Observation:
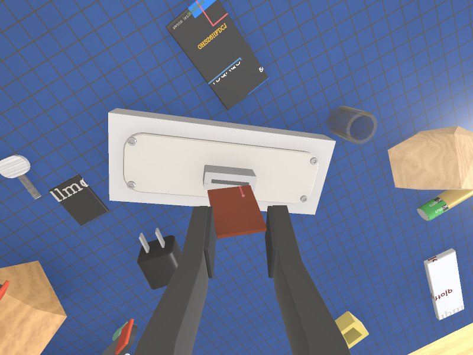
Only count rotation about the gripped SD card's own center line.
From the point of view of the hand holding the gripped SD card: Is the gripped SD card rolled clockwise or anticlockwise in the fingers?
clockwise
